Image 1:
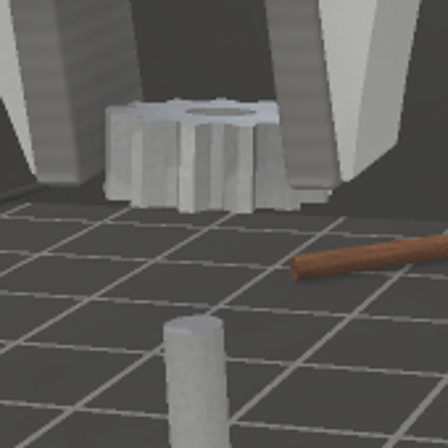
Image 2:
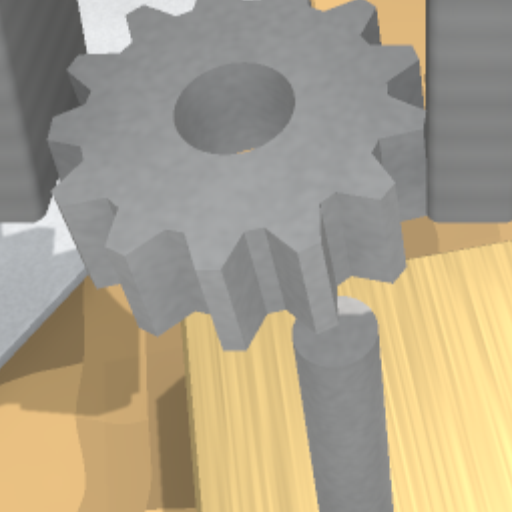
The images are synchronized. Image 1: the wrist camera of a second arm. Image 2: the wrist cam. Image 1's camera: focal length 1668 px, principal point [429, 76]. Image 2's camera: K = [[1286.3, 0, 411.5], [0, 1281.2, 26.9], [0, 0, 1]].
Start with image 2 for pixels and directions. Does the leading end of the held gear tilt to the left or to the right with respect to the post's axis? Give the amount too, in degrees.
Right, 3 degrees

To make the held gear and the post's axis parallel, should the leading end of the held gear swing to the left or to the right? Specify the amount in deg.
Left, 3 degrees

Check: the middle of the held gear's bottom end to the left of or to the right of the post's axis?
Left

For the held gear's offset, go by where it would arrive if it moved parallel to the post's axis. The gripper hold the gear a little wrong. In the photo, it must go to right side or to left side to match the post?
Right side

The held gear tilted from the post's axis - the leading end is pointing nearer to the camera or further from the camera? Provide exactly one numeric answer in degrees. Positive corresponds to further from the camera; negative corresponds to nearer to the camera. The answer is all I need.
+5

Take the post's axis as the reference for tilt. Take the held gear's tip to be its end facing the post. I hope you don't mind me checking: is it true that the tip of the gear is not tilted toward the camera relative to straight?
Yes

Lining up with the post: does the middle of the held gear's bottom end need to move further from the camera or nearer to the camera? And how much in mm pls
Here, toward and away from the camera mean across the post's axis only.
Nearer, 1 mm

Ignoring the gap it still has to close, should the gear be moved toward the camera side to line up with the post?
Yes
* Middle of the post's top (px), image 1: [193, 324]
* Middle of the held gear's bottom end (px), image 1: [218, 193]
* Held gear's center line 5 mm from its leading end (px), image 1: [219, 143]
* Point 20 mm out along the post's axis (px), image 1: [181, 130]
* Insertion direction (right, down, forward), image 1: [0.03, 0.99, 0.17]
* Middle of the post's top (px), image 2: [335, 330]
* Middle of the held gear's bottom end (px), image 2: [256, 192]
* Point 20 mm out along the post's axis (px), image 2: [310, 123]
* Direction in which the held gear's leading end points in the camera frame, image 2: [0.07, 0.70, 0.71]
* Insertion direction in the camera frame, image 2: [0.03, 0.76, 0.64]
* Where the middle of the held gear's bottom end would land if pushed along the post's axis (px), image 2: [278, 327]
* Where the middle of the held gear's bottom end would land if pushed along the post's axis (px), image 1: [226, 328]
